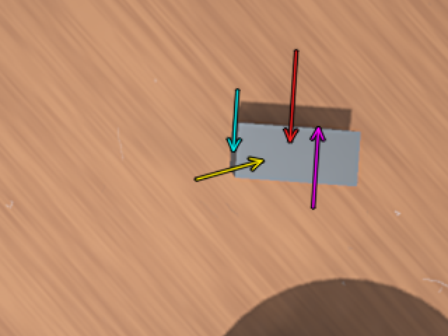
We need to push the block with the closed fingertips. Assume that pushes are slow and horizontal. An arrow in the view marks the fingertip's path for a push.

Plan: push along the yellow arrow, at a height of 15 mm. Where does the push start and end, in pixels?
From [196, 179] to [261, 160]

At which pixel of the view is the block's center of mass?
[290, 151]

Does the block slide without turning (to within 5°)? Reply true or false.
true
